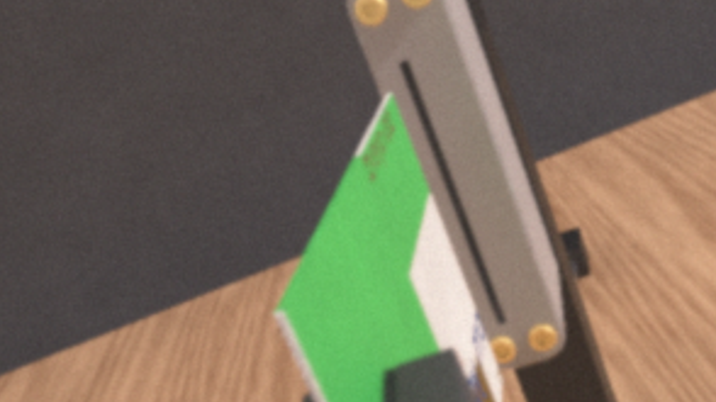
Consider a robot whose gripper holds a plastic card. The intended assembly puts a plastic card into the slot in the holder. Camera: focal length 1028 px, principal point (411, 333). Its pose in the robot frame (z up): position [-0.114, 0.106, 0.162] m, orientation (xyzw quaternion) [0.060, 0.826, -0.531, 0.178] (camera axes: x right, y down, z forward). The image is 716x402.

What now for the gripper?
It's lined up and straight, so slide it straight in.

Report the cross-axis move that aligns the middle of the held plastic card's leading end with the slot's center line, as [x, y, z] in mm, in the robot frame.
[0.0, 0.0, 0.0]

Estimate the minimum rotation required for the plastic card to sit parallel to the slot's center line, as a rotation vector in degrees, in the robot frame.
[0, 0, 0]

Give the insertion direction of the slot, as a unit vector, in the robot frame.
[0.00, -1.00, 0.00]

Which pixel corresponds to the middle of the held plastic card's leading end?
(447, 244)

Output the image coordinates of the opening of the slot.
(455, 199)

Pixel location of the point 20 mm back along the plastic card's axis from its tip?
(440, 290)

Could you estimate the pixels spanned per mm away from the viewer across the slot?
5.0

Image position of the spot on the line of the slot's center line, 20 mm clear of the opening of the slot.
(449, 235)

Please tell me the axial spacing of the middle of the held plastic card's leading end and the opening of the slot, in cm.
2.4

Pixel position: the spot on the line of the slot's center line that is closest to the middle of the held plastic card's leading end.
(448, 244)

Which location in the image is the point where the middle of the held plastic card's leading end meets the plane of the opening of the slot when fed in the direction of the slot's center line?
(455, 199)

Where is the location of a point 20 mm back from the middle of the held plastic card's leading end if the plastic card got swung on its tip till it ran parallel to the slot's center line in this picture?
(440, 290)
